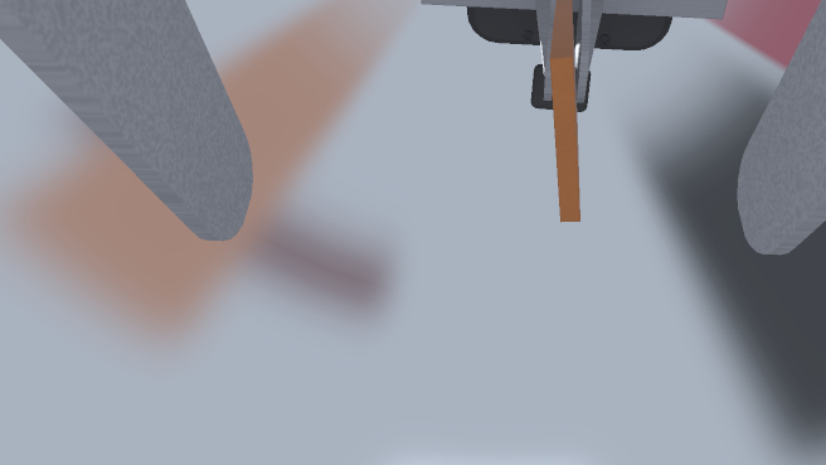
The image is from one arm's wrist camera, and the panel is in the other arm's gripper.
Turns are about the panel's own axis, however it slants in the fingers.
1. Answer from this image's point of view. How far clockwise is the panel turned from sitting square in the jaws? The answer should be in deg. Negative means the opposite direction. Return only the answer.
-8
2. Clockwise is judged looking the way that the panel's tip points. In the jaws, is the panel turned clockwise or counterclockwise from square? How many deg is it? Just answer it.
clockwise, 8°
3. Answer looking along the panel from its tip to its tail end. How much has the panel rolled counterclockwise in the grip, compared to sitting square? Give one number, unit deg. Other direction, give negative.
+8
